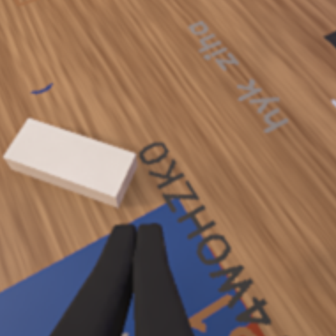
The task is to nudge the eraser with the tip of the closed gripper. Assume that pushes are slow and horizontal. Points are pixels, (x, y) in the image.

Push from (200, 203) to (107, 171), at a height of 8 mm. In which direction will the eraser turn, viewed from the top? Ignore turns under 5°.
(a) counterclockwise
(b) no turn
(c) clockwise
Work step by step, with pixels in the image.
In the image, it goes mostly left.
The center of mass is at (71, 161).
The push's line passes through the center of mass.
Pushing left, through the center of mass, slides it with almost no turn.
Answer: b
